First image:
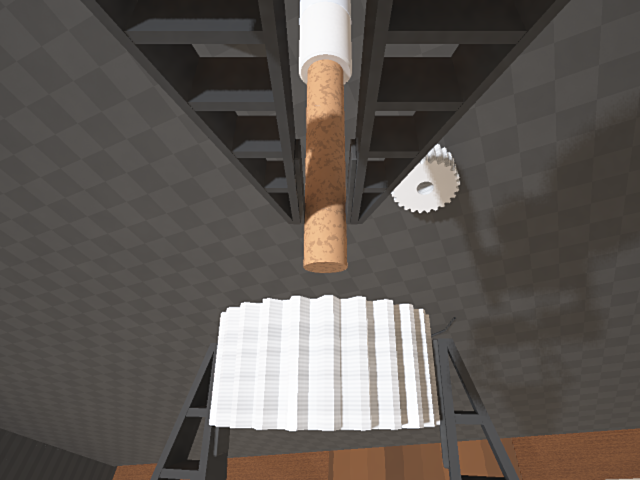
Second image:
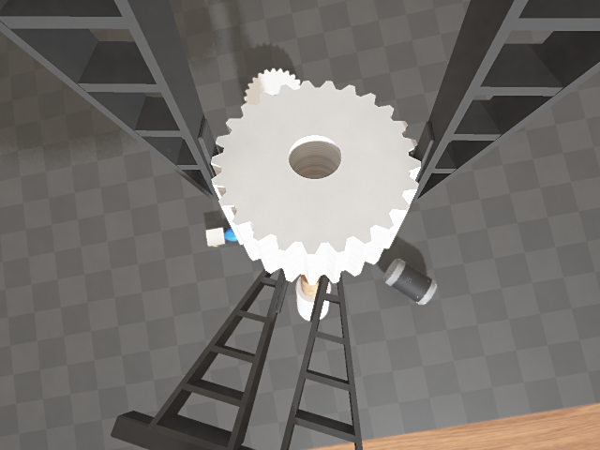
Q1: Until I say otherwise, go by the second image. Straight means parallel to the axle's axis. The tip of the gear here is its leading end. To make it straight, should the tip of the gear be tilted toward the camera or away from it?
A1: The tip should be tilted 3° toward the camera.
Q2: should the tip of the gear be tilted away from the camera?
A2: no
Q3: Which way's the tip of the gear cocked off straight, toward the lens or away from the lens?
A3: Away
